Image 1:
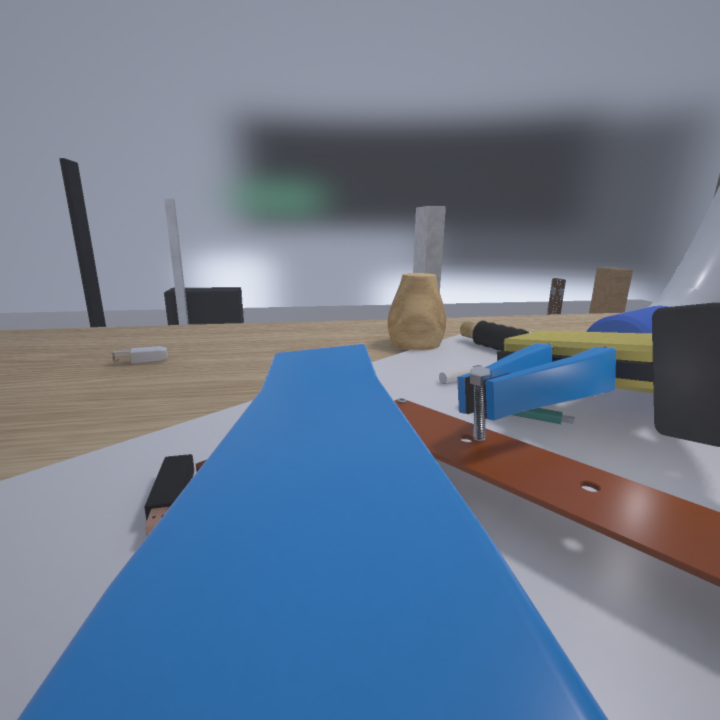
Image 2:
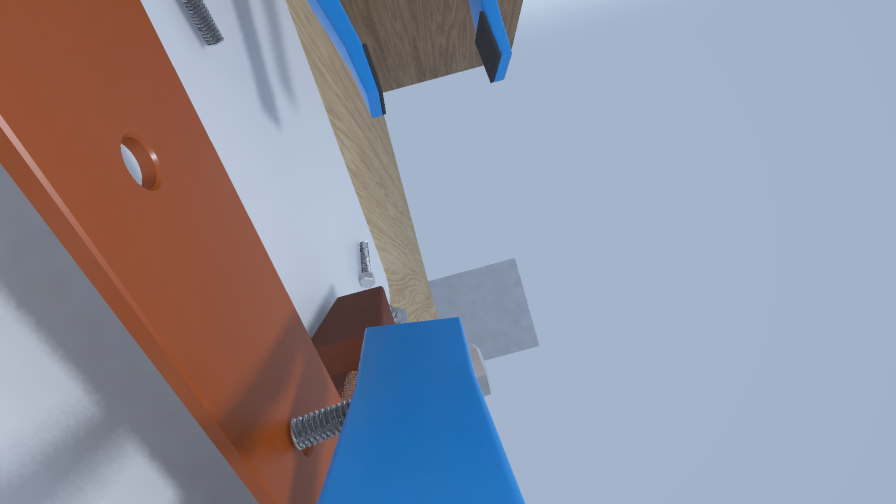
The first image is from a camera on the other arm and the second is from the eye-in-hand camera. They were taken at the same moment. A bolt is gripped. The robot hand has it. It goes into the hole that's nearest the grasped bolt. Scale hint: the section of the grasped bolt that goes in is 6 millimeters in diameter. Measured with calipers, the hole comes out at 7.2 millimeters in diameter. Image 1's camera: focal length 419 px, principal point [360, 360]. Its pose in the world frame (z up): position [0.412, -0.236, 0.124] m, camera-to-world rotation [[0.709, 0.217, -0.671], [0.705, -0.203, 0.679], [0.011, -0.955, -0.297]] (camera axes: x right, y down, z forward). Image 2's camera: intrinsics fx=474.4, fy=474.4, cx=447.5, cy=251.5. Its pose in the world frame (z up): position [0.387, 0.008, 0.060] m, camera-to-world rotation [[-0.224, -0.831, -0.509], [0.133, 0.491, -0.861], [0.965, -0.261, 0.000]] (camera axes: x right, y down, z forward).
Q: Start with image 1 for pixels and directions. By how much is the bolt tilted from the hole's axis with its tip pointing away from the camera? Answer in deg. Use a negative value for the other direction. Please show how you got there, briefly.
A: Tip at [479, 438]
30 mm back along its center line: [480, 385]
If it were straight, that would be at [485, 383]
The difference has a component of 2.2 px towards the camera
At about 0.68 px/mm, that's 2.2 / 0.68 = 3.2 mm
Its tail end leans asin(3.2 / 30) = 6° that way, so its tip points away from the camera
Answer: 6
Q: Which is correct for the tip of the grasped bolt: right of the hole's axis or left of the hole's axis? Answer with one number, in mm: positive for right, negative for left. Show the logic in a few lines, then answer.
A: Tip at [479, 438], hole at [466, 437]
Gap along the axis ≈ 0.5 mm
Pushed straight in, it lands at [479, 438]
Its miss has a component of 12.9 px right
Scale that way ≈ 2.03 px/mm
Offset = 12.9 / 2.03 = 6.4 mm
Answer: 6.4
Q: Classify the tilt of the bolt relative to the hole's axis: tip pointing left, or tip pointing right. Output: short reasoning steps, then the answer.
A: Tip at [479, 438]
30 mm back along its center line: [480, 385]
If it were straight, that would be at [485, 383]
The difference has a component of 5.0 px left
At about 2.14 px/mm, that's 5.0 / 2.14 = 2.3 mm
Its tail end leans asin(2.3 / 30) = 4° that way, so its tip points right
Answer: Right
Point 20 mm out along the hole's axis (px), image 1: [470, 402]
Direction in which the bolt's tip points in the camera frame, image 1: [0.09, 0.92, 0.37]
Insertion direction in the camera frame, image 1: [-0.01, 0.95, 0.30]
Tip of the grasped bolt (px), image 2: [295, 434]
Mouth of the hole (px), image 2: [305, 436]
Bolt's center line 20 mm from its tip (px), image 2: [397, 397]
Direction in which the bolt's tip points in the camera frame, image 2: [-0.94, 0.31, -0.12]
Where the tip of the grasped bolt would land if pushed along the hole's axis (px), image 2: [292, 435]
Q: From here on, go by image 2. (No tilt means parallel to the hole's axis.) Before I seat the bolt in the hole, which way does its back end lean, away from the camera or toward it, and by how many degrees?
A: Away from the camera, by 6 degrees.
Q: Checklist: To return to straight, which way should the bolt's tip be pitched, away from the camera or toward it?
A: The tip should be pitched 6° away from the camera.
